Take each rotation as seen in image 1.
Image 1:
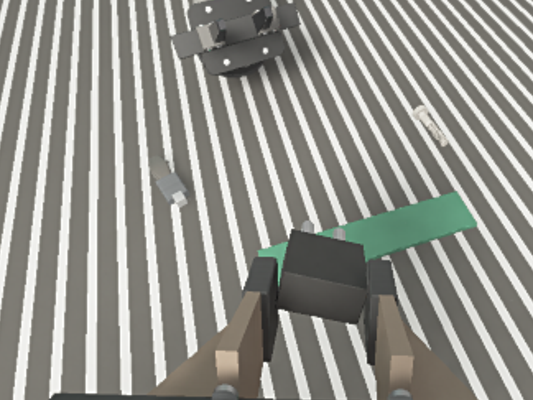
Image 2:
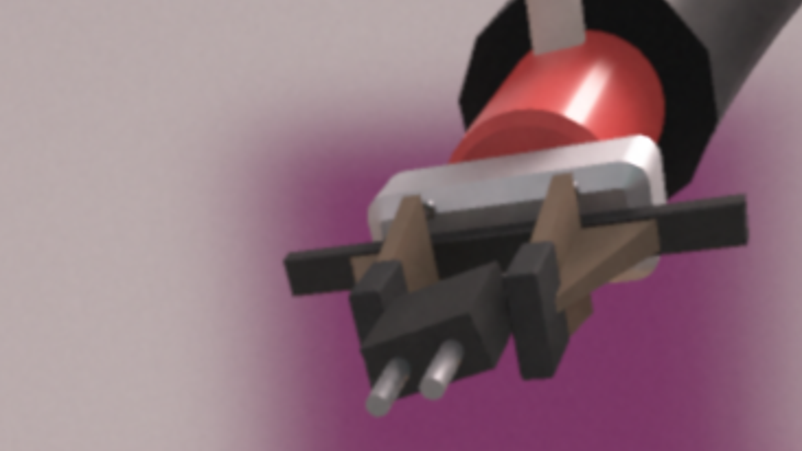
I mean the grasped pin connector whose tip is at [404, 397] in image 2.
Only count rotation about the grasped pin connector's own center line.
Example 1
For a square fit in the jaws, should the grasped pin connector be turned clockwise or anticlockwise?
anticlockwise
